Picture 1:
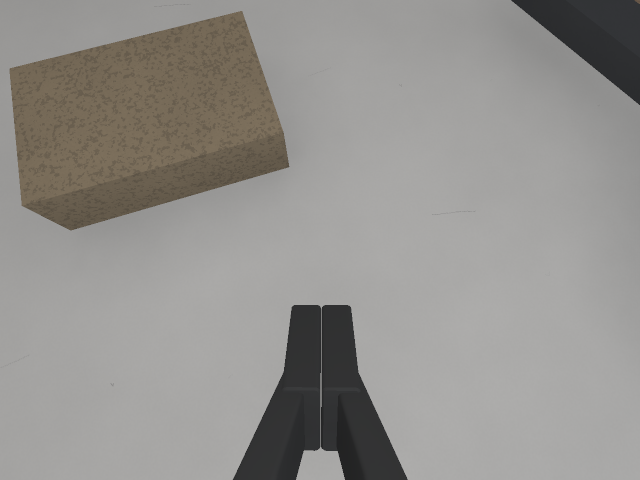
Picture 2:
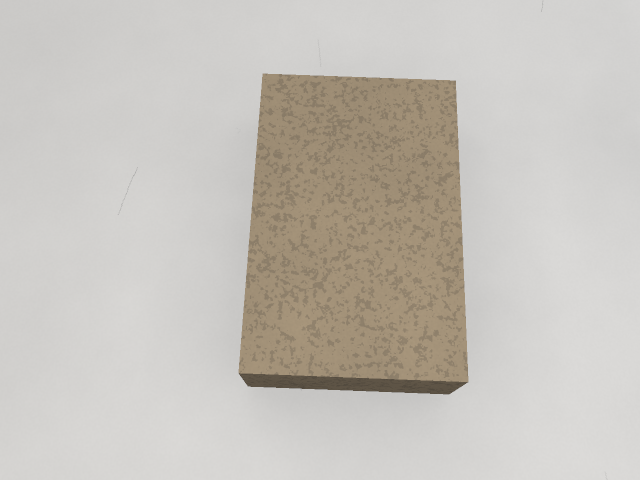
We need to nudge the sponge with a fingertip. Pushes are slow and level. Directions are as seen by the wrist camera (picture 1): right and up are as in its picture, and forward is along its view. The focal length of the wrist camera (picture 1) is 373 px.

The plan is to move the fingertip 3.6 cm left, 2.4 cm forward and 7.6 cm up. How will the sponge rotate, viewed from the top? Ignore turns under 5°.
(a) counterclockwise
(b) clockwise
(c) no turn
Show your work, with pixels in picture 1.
The push goes from [321, 332] to [227, 121].
In picture 1, it goes mostly up.
The center of mass is at [156, 120]. Projected to the push's height, it's at [147, 106].
The push's line passes right of the center of mass.
Pushing up, right of the center of mass, turns it counterclockwise.
Answer: a
